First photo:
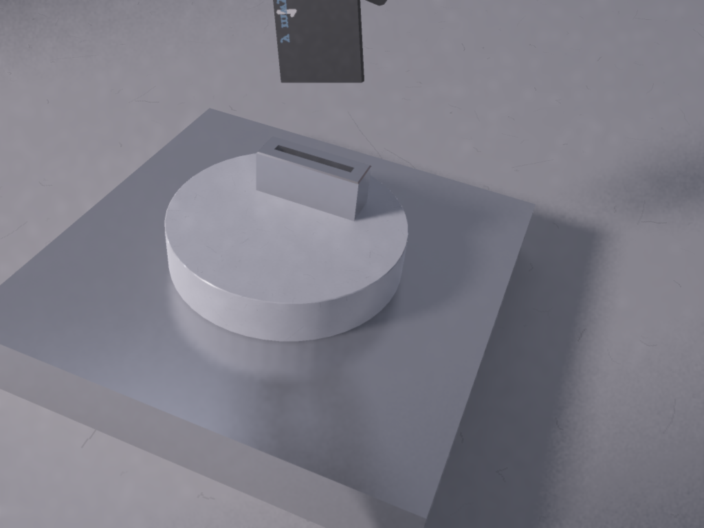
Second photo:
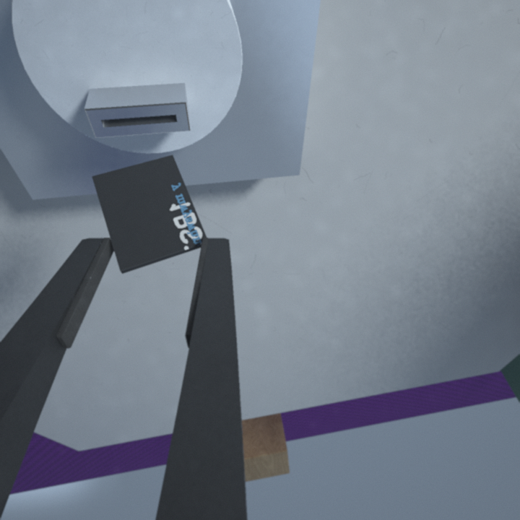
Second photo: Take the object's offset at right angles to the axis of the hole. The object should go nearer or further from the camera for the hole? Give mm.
Nearer, 0.7 mm.

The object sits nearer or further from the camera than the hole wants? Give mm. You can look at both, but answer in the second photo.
Further, 0.7 mm.

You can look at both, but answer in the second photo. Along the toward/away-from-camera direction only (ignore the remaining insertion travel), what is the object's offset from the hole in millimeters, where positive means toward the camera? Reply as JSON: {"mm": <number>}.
{"mm": -0.7}

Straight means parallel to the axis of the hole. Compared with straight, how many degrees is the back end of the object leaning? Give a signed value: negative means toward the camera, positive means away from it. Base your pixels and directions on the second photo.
+10°

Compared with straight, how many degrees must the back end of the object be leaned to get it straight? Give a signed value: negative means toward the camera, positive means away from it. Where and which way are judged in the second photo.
-10°

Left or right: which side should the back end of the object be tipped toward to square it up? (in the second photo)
Left

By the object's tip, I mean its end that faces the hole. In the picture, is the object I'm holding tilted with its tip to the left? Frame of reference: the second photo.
Yes

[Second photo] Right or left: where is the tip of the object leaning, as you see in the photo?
left
